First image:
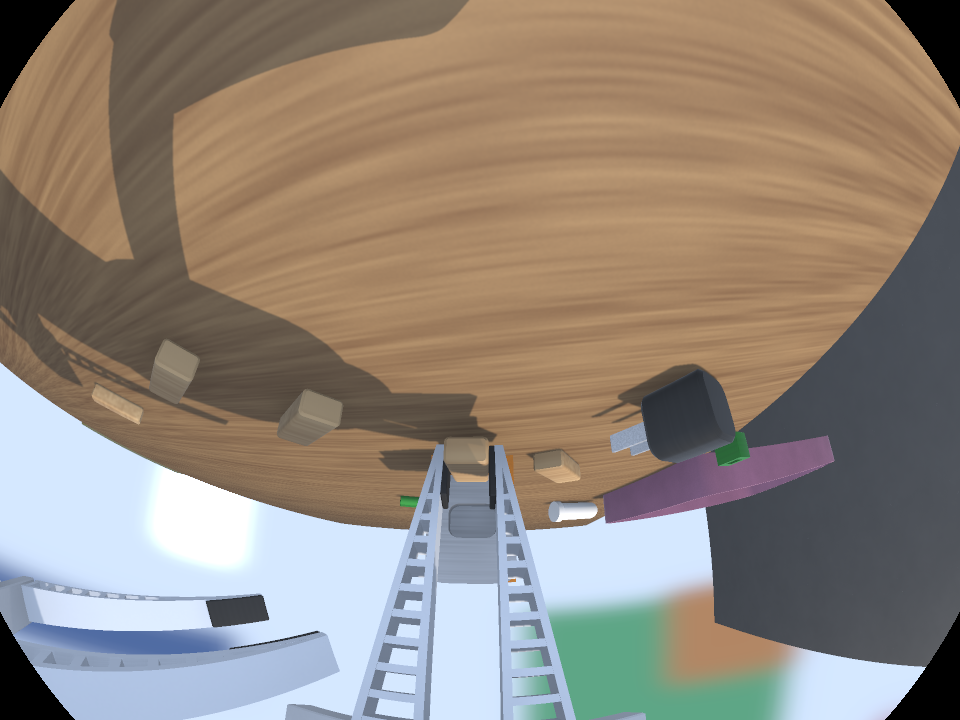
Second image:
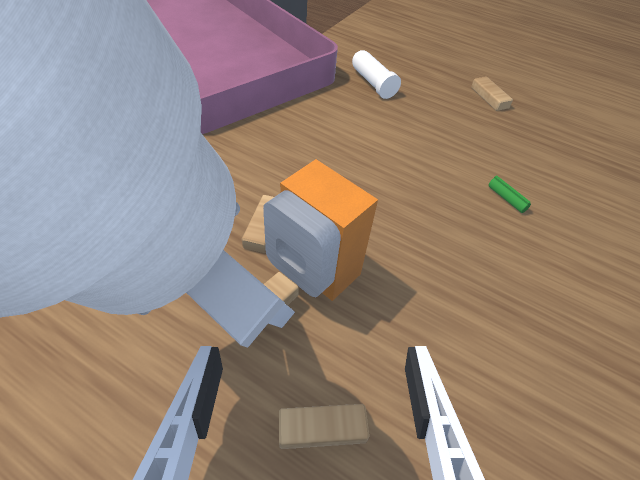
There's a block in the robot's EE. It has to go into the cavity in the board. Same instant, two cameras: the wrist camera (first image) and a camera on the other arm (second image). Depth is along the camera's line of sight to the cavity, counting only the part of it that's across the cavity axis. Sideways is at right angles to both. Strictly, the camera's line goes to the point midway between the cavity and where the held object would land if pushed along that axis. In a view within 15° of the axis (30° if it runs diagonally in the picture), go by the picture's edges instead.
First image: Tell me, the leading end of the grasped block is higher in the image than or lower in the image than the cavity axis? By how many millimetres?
Higher, 21.8 mm

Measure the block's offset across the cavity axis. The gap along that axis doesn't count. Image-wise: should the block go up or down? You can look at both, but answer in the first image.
Down

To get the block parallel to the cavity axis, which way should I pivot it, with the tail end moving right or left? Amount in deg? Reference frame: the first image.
Right, 1°
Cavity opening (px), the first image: [472, 520]
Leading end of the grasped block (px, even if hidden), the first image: [471, 471]
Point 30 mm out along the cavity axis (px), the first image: [470, 514]
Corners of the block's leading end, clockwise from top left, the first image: [456, 463], [486, 463], [486, 480], [456, 480]
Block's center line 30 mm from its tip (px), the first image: [467, 455]
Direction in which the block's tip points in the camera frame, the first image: [0.03, 0.50, 0.86]
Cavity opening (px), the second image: [290, 256]
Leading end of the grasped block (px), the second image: [289, 283]
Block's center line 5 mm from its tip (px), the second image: [282, 288]
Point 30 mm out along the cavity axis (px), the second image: [244, 293]
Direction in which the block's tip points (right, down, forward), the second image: [0.64, -0.54, 0.55]
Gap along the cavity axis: 1.3 mm
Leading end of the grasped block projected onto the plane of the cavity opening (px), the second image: [290, 281]
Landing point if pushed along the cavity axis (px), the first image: [471, 472]

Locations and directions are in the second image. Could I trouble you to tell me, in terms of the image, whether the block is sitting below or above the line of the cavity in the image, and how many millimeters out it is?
Below, 10.1 mm

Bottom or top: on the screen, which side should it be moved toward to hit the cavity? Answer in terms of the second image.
top
